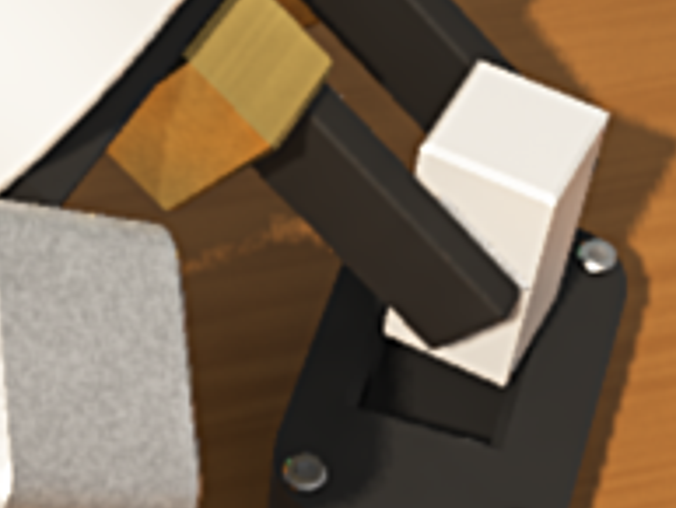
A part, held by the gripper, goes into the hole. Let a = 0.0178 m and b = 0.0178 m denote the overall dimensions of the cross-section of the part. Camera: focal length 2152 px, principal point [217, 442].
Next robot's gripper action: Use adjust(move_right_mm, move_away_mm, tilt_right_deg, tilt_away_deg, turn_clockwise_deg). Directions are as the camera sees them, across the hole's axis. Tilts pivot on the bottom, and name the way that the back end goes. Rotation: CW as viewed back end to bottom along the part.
adjust(-2.4, -6.6, -1, -1, -10)
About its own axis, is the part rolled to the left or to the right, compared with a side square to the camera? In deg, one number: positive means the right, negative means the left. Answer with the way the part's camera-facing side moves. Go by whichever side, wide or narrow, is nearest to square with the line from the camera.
-13
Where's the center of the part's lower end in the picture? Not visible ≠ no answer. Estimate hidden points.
[469, 318]
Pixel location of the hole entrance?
[441, 366]
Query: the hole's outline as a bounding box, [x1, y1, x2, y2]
[357, 297, 524, 437]
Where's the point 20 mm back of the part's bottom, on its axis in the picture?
[493, 221]
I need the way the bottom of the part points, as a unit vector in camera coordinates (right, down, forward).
[-0.06, 0.58, 0.81]
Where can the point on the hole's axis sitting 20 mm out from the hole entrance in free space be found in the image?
[460, 272]
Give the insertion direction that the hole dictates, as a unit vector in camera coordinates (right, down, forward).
[-0.04, 0.57, 0.82]
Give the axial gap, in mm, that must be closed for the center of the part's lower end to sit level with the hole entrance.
3 mm
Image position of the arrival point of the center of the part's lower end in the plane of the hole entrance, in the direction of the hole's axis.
[466, 333]
